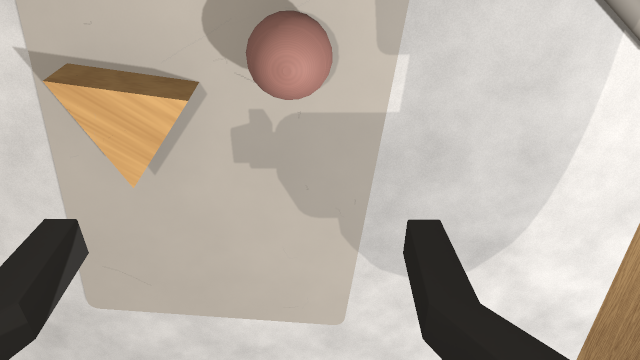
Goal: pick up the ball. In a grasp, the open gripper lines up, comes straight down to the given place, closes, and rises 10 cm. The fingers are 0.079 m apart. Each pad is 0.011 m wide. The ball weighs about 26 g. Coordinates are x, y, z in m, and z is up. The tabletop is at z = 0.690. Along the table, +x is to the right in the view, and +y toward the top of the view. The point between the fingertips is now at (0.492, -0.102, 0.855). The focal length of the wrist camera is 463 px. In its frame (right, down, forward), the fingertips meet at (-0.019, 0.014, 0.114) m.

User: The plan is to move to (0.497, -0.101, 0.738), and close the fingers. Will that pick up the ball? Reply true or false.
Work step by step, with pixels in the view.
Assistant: Open fingertips: (203, 69) and (376, 70)
Their height above the table: 0.048 m
Way in: clear.
Between the pads: nothing. They close 0.005 m short of it.
Answer: false

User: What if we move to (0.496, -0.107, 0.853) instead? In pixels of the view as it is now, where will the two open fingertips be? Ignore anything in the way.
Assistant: (108, 248) and (417, 248)

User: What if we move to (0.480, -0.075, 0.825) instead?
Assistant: (62, 88) and (355, 89)
